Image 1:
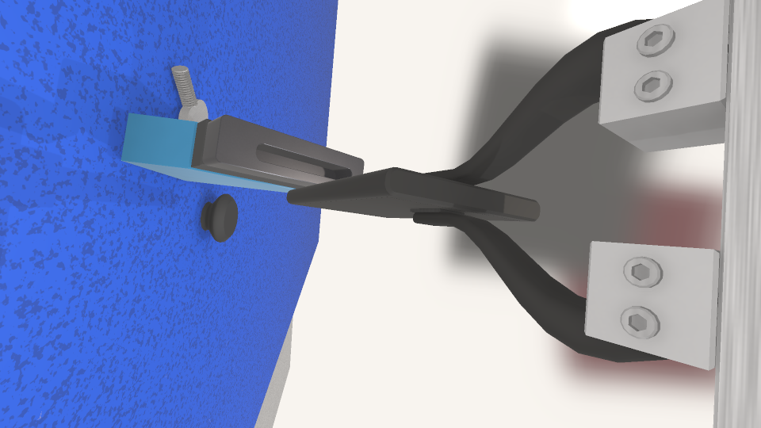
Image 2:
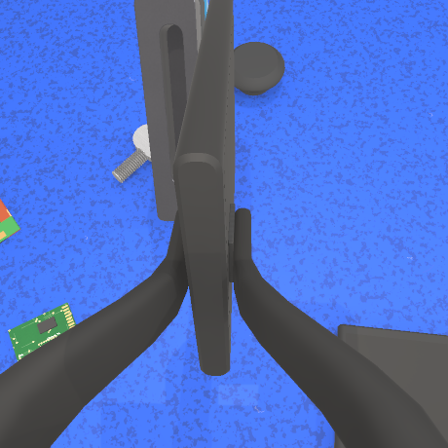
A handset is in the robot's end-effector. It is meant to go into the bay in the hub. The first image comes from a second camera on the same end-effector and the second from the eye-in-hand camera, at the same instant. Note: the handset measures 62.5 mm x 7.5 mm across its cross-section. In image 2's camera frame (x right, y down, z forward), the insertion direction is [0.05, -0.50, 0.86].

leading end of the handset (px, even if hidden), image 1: (342,204)
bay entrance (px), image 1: (309,165)
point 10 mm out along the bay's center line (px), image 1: (319,163)
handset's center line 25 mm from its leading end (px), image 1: (363,203)
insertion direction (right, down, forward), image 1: [-0.71, -0.03, 0.70]
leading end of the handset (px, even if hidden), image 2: (224,91)
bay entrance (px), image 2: (176,111)
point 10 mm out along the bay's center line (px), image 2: (173,116)
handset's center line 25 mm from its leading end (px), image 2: (221,123)
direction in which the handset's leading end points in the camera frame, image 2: [0.03, -0.71, 0.70]
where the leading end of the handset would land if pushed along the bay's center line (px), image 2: (226,83)
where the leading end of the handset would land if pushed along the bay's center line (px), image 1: (320,204)

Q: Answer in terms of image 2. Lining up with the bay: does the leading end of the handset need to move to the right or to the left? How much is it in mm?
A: 21.3 mm left

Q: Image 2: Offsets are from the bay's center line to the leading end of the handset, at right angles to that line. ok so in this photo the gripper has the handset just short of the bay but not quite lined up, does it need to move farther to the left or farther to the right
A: farther to the left

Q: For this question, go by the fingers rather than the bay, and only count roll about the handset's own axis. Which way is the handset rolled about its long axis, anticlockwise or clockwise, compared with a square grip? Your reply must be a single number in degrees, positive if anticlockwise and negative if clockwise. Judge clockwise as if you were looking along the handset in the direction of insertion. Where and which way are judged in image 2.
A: 0

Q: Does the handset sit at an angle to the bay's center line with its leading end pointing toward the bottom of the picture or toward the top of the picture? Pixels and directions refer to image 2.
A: up

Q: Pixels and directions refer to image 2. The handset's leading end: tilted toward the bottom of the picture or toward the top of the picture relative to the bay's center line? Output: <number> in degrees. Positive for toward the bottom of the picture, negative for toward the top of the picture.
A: -15

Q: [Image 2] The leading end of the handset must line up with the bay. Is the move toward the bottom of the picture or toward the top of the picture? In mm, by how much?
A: 11.0 mm down

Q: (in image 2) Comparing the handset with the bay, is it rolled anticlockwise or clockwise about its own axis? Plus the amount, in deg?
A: 0 deg

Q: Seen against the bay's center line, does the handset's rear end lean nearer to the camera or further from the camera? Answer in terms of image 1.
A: nearer

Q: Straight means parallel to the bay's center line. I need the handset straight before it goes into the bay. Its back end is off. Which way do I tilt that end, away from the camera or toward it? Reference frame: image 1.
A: Away from the camera.
